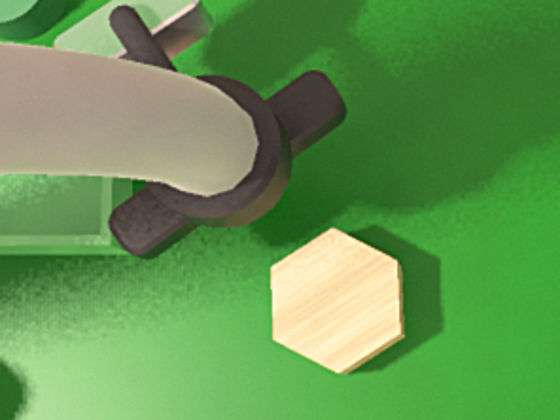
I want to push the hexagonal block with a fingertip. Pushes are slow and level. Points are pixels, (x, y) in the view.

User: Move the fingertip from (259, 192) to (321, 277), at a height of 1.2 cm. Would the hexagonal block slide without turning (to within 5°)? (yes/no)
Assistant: yes
